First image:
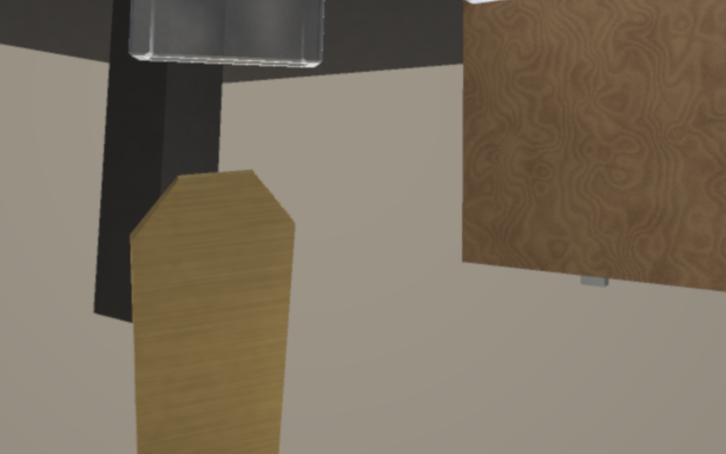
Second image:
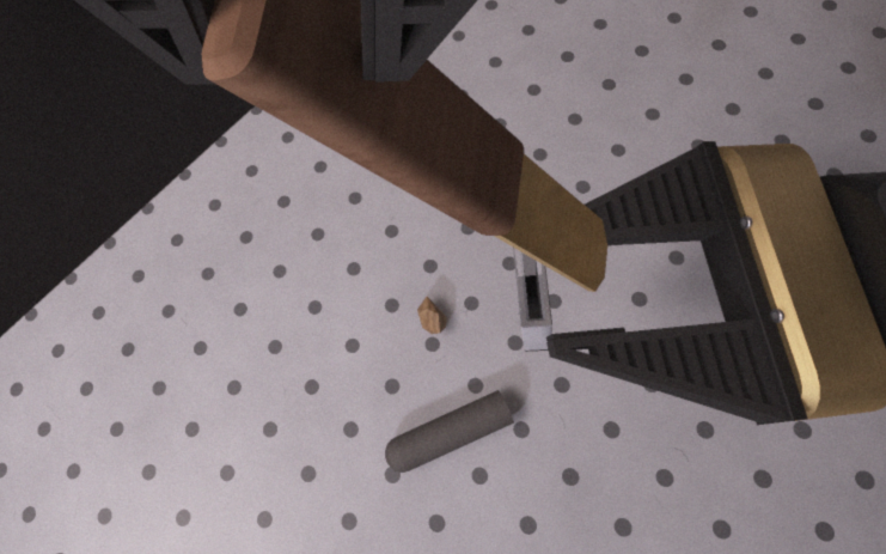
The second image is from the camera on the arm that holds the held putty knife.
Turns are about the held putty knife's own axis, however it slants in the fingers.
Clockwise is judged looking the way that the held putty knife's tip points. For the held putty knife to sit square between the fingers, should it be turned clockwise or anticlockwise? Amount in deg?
Anticlockwise, 13°

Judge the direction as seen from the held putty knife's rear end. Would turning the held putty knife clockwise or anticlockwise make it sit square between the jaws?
Anticlockwise
